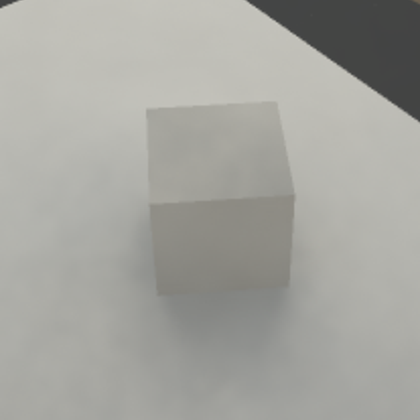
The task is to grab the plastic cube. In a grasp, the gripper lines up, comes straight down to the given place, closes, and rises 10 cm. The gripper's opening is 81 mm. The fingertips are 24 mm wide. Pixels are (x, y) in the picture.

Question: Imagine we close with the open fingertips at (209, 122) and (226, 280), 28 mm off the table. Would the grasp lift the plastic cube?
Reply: Yes.
